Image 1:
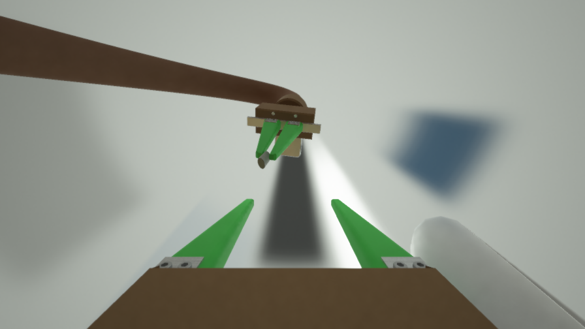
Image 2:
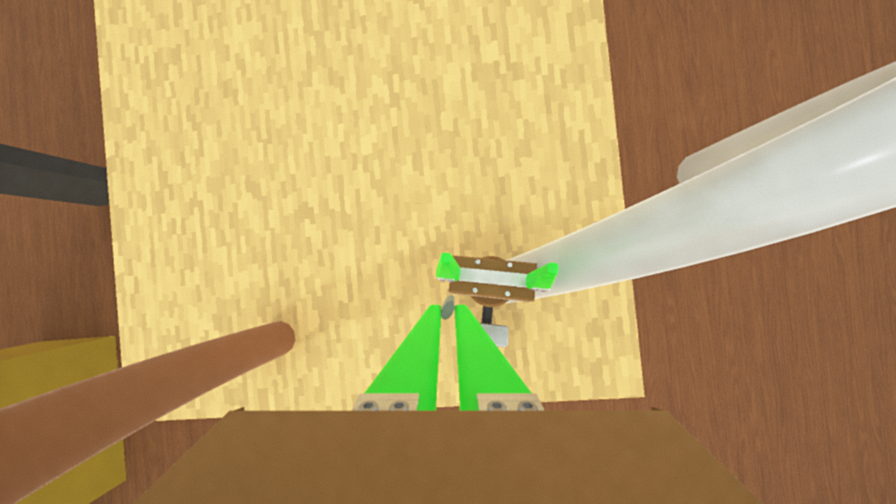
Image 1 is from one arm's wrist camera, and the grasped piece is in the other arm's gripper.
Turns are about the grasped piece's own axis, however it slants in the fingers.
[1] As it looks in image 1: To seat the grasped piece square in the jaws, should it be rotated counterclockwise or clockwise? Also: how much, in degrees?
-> 24 degrees clockwise
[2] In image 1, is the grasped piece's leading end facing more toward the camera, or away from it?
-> toward
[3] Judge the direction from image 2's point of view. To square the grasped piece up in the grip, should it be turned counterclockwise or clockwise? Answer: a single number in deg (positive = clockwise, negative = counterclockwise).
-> -24
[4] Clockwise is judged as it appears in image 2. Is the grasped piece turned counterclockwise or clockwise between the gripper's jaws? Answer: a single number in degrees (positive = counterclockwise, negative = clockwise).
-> -24
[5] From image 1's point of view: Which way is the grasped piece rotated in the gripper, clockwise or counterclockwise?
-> counterclockwise
